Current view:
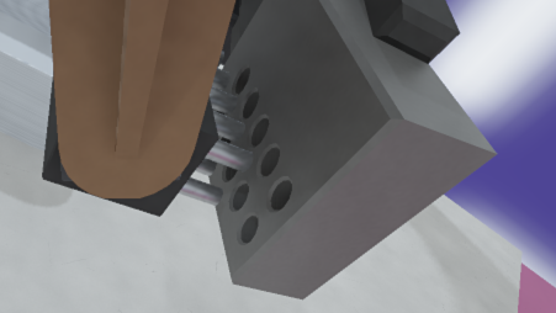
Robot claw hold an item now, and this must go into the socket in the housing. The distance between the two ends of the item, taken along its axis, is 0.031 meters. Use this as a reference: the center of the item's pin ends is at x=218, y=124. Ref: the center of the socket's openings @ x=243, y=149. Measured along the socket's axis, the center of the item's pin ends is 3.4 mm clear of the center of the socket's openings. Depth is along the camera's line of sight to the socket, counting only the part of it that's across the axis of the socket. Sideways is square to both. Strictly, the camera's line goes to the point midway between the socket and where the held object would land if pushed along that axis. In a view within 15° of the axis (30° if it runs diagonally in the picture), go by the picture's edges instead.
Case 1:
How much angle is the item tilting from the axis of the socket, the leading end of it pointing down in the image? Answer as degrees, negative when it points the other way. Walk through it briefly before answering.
Leading end at x=218, y=124
10 mm back along its center line: x=173, y=105
If it were straight, that would be at x=171, y=108
The difference has a component of 3.3 px up in the image
At about 6.1 px/mm, that's 3.3 / 6.1 = 0.5 mm
Its rear end leans asin(0.5 / 10) = 3° that way, so its leading end points down in the image
=> 3
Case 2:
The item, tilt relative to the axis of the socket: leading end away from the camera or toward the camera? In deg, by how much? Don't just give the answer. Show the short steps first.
If it were straight, the item would be seen about 65° from end-on
It's seen about 65° from end-on
Its rear end leans 65 - 65 = 0°
=> 0°
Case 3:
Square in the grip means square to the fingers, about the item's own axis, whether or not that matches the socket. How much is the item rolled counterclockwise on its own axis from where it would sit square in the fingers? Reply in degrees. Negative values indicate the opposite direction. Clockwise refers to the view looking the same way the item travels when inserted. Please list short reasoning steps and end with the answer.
Across its leading end, its midline runs from x=201, y=147 to x=237, y=98
Square in the fingers, that would run from x=201, y=147 to x=237, y=98
So it's rolled about 0°
=> 0
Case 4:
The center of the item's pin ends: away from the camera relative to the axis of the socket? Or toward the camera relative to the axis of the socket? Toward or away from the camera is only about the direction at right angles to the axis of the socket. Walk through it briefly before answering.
Leading end at x=218, y=124, socket at x=243, y=149
Gap along the axis ≈ 3.4 mm
Pushed straight in, it lands at x=234, y=129
Its miss has a component of 17.0 px away from the camera
Scale that way ≈ 2.54 px/mm
Offset = 17.0 / 2.54 = 6.7 mm
=> away
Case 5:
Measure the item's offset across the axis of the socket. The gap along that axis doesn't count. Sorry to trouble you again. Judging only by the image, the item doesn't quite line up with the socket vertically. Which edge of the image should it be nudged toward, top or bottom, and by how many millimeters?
Bottom, 2.8 mm
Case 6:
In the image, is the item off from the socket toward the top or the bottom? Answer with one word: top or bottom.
top
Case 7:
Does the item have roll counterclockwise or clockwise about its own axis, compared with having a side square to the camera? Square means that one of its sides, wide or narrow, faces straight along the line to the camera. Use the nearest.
clockwise
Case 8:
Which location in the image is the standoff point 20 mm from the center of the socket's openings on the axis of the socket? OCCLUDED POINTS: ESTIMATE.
x=144, y=118
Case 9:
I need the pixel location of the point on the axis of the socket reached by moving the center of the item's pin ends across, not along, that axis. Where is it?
x=227, y=144
